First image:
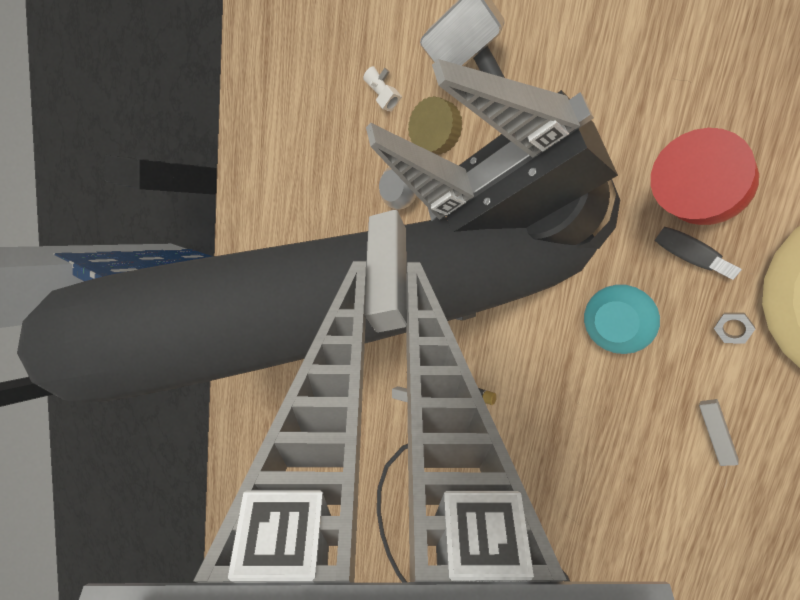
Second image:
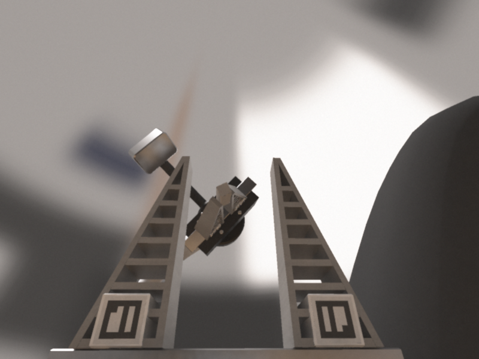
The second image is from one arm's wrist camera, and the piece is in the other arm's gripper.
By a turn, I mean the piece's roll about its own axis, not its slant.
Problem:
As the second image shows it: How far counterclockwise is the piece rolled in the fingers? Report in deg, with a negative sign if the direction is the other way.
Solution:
-21
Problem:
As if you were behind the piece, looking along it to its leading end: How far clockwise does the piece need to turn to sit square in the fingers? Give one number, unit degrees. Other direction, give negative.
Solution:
+21
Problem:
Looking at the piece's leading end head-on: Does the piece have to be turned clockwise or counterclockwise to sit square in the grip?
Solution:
Counterclockwise
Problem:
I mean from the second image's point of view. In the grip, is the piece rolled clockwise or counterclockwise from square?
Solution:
Clockwise
